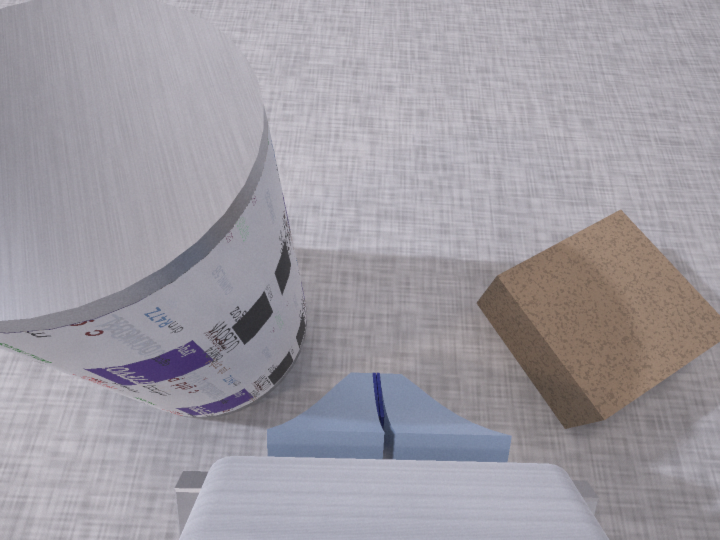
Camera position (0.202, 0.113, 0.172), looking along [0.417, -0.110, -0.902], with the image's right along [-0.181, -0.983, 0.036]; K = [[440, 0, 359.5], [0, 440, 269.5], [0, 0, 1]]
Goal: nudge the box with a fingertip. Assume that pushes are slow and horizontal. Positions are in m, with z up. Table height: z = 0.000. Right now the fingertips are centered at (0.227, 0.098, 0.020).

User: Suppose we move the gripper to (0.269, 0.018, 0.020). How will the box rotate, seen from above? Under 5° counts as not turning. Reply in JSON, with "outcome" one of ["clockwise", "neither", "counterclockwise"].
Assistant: {"outcome": "clockwise"}
